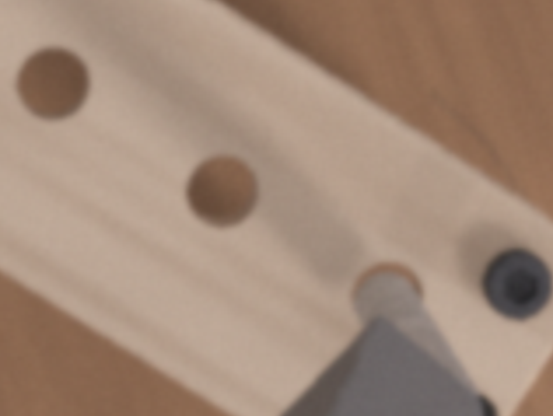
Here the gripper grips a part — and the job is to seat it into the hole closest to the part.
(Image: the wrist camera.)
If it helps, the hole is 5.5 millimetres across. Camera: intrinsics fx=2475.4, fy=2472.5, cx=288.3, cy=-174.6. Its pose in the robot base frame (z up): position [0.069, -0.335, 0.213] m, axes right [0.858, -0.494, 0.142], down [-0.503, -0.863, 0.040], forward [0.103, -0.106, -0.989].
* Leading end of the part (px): (385, 303)
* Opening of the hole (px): (387, 297)
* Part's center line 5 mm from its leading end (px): (394, 319)
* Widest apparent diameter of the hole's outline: 73 px
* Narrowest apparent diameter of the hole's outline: 70 px
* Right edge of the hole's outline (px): (423, 296)
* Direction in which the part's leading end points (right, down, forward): [-0.09, -0.03, 1.00]
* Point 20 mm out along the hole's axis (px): (441, 365)
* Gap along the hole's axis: 2.1 mm
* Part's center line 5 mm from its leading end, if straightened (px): (398, 319)
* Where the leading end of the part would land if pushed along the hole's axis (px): (380, 297)

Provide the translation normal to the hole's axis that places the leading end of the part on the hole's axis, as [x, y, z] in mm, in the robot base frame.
[0.5, -0.3, 0.0]

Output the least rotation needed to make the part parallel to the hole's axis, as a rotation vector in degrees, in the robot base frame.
[2, 2, 0]
